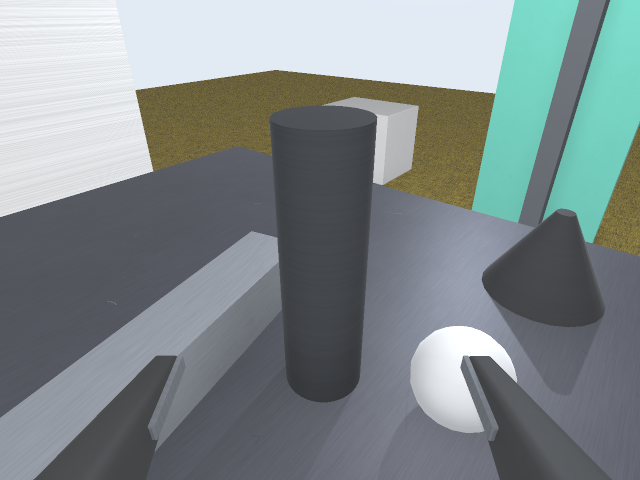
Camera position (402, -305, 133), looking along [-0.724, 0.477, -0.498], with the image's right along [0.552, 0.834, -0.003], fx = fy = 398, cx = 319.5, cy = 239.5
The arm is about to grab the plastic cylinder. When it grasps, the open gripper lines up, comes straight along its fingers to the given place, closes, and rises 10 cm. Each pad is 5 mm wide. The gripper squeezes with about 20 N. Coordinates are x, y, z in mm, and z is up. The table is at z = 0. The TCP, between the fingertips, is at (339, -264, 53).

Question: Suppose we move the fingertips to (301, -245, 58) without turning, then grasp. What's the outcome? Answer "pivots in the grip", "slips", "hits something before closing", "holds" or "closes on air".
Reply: holds
